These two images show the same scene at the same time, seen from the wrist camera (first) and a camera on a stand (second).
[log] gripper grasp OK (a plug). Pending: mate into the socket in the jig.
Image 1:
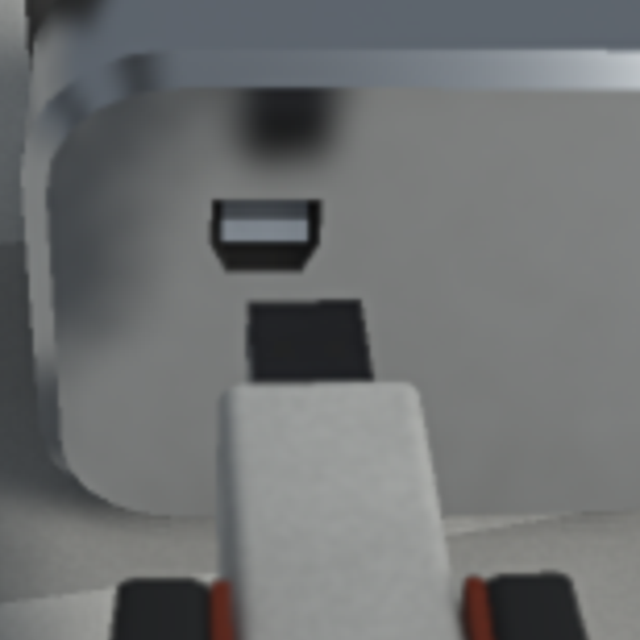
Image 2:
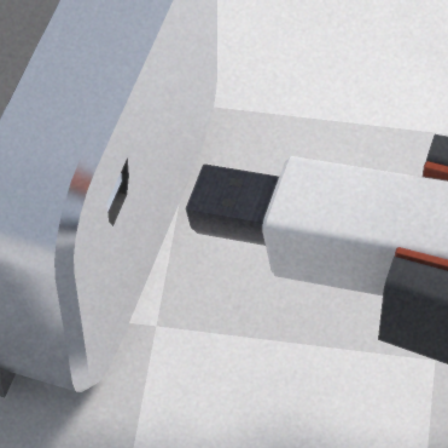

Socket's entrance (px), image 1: [265, 237]
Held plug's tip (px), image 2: [197, 202]
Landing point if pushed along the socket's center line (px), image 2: [123, 181]
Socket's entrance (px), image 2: [118, 195]
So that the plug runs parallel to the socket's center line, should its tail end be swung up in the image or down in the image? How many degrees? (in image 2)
Down, 5°
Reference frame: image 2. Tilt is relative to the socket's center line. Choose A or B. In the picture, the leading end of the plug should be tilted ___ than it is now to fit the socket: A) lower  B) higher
B
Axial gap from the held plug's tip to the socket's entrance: 11 mm
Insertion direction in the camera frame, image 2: [-0.95, -0.27, 0.14]
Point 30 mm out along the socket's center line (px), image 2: [323, 253]
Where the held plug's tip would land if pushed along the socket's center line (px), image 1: [294, 232]
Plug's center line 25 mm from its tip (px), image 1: [330, 592]
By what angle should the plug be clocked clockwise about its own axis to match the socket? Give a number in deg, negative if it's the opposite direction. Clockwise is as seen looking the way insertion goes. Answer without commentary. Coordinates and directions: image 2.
0
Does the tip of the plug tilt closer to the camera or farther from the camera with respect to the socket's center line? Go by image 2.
Farther
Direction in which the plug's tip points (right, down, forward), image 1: [-0.02, -0.54, 0.84]
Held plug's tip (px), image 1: [301, 339]
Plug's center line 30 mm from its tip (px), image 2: [406, 238]
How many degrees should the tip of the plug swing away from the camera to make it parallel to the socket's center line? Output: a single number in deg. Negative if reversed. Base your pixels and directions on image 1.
-9
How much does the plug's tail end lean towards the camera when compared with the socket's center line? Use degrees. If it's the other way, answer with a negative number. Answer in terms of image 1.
9
